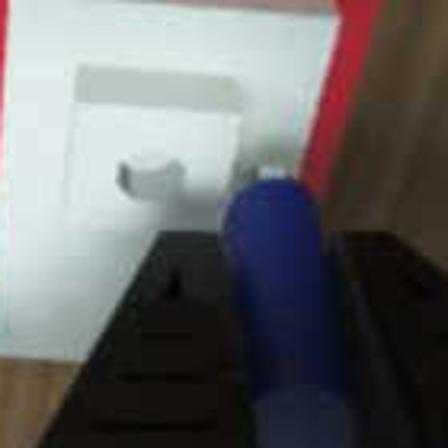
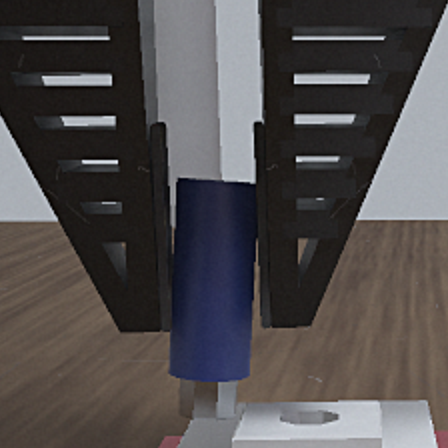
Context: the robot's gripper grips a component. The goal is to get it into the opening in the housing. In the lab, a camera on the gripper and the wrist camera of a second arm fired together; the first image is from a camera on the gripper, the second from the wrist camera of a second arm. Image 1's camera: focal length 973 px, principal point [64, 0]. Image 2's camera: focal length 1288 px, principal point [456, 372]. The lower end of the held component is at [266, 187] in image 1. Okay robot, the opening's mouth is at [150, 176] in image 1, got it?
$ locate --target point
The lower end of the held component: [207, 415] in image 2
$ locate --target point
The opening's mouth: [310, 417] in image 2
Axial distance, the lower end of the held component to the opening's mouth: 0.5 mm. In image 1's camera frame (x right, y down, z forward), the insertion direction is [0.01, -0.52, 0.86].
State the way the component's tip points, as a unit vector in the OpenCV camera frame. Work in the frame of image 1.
[0.09, -0.56, 0.82]
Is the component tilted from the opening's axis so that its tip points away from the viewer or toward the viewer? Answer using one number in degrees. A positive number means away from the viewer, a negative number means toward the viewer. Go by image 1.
-2
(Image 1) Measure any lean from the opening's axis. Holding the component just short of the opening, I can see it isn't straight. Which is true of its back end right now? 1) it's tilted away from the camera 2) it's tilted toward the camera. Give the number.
1
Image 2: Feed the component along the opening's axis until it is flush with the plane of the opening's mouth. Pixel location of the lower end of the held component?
[207, 419]
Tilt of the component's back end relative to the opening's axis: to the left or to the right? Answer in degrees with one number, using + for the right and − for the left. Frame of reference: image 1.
-5
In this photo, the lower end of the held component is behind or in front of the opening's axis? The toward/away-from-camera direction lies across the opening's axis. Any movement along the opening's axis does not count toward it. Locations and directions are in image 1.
behind
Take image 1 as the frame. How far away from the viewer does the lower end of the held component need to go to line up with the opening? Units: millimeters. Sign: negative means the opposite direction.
-3.6
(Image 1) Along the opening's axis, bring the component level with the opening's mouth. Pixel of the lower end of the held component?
[265, 184]
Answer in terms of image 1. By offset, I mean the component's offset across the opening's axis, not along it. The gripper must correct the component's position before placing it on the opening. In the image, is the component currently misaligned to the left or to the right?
To the right
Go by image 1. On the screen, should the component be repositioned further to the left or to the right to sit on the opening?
It should be repositioned further to the left.
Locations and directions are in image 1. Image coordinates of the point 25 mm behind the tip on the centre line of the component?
[291, 405]
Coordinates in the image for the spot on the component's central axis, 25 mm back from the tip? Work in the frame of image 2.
[217, 203]
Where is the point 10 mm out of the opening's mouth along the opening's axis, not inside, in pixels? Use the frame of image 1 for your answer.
[158, 246]
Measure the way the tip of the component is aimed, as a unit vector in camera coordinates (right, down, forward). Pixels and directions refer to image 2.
[-0.07, 0.99, 0.14]
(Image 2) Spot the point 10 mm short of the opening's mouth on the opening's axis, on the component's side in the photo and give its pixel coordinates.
[308, 335]
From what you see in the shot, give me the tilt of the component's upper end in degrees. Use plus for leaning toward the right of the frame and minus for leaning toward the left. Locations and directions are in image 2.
5°
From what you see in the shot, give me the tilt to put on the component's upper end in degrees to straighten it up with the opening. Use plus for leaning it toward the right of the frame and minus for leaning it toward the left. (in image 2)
-5°
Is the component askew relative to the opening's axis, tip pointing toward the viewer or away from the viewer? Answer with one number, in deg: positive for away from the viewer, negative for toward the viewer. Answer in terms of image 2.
-3
